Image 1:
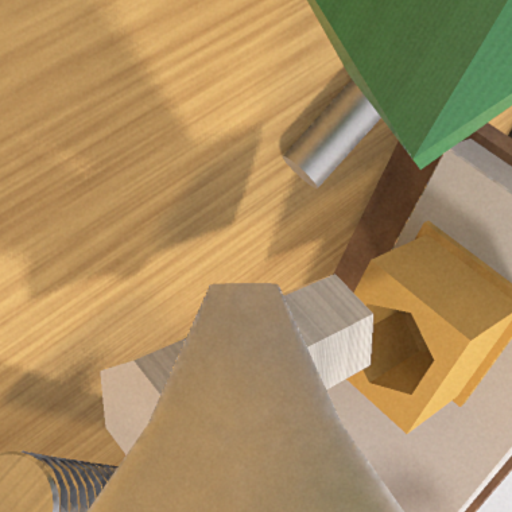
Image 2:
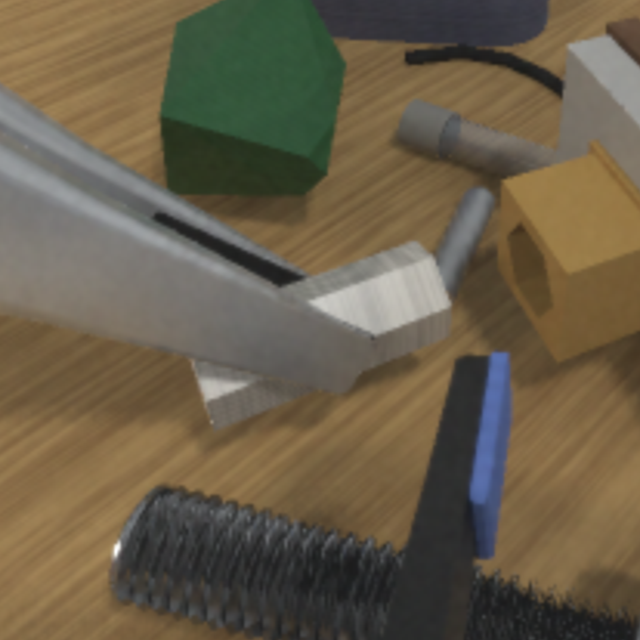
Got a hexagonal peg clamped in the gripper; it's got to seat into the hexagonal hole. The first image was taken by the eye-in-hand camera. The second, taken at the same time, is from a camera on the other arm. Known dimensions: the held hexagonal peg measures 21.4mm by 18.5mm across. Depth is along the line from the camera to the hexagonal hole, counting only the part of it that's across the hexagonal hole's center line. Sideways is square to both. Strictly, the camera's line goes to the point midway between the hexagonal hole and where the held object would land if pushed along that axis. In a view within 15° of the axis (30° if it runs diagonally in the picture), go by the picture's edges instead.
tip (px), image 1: [333, 325]
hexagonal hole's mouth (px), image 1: [389, 349]
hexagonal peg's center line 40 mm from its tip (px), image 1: [176, 402]
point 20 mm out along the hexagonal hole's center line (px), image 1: [332, 383]
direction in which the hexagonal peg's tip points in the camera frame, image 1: [0.71, -0.31, 0.64]
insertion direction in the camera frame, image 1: [0.68, -0.31, 0.66]
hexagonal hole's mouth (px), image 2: [529, 270]
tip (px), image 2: [432, 288]
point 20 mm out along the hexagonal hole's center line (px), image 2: [439, 301]
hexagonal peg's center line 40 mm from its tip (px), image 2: [239, 360]
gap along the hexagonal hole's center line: 17.7 mm
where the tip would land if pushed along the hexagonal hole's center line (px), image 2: [508, 262]
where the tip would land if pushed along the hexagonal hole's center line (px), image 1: [384, 298]

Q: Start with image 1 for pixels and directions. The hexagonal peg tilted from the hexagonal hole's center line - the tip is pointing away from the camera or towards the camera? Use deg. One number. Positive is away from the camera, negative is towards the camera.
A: -2

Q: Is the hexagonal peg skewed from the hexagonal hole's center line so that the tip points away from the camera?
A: no

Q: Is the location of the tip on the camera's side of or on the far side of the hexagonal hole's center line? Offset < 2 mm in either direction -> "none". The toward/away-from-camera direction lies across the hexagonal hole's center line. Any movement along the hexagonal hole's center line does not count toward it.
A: camera's side

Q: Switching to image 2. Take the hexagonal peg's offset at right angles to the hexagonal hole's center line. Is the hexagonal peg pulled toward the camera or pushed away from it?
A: pushed

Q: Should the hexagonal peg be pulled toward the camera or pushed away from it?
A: pulled
